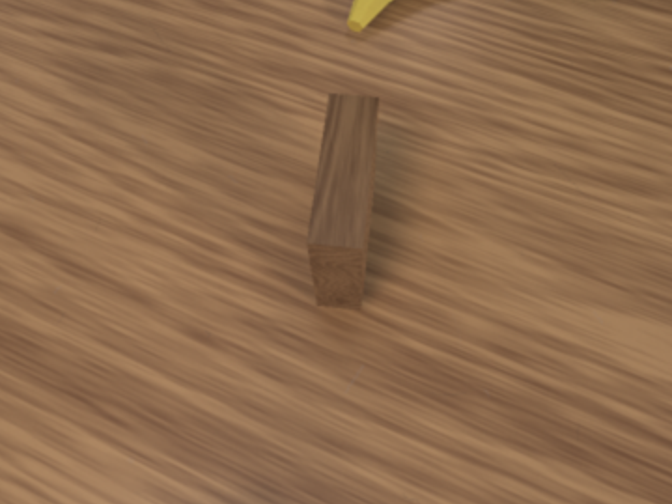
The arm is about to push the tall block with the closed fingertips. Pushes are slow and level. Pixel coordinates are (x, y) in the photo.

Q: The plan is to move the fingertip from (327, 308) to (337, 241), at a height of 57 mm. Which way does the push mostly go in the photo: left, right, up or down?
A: up

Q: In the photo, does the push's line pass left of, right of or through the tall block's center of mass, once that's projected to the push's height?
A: Through it

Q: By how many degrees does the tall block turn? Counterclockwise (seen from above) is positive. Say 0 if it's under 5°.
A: 0
